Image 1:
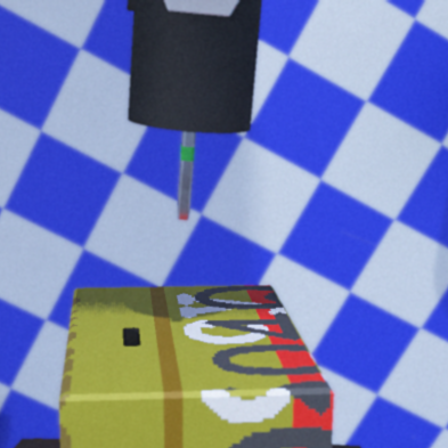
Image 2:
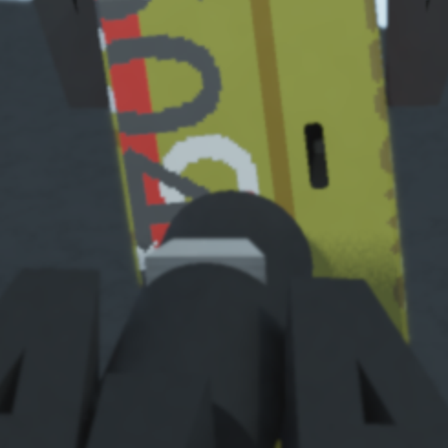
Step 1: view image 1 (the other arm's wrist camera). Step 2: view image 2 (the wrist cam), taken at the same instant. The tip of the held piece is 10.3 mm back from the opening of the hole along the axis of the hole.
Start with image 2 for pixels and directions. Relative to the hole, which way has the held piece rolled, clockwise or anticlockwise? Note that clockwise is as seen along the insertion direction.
Clockwise
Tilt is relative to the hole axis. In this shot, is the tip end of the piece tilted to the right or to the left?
It's tilted to the right.
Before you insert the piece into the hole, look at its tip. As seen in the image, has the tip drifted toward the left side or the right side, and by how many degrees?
The right side, 4 degrees
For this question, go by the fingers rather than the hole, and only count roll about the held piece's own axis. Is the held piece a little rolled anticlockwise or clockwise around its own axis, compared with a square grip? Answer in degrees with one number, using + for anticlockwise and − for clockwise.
+6
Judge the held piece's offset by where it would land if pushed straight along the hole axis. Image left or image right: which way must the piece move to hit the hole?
Image right
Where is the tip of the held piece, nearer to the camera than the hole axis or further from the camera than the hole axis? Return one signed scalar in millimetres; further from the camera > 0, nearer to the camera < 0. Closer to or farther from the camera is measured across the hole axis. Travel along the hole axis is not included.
+1.0
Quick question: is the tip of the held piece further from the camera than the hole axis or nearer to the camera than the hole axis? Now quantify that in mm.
Further, 1.0 mm
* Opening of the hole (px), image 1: [131, 336]
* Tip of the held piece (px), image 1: [182, 215]
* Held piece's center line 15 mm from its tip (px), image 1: [196, 25]
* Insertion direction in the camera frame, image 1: [-0.02, 0.96, 0.29]
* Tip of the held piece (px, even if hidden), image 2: [250, 219]
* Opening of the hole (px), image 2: [316, 156]
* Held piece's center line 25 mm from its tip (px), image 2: [192, 402]
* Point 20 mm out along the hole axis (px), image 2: [311, 273]
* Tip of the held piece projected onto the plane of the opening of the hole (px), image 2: [257, 163]
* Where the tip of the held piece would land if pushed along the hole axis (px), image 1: [182, 335]
